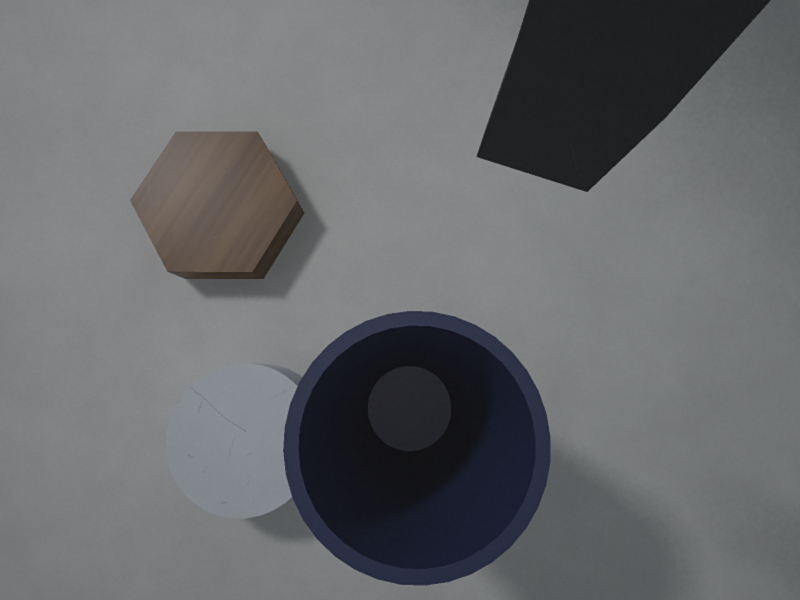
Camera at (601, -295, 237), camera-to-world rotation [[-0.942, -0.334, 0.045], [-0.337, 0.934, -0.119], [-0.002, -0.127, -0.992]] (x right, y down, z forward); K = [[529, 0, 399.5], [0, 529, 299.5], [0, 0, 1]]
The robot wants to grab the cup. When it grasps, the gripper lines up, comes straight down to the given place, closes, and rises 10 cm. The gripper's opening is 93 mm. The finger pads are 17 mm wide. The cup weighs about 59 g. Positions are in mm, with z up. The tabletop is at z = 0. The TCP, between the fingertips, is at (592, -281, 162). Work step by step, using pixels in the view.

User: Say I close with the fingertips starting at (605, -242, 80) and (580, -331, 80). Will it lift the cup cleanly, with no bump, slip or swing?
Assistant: Open fingertips: (326, 539) and (509, 276)
Their height above the table: 80 mm
Way in: clear.
The fingers overlap it by 32 mm from their tips.
Width at the pads: 59 mm
Once gripped, the pads press on it about 5° from head-on.
Weight: about 59 g
Center of mass: (411, 419), 4 mm horizontally from the middle of where it's gripped
The pads can hold that.
Answer: Yes.
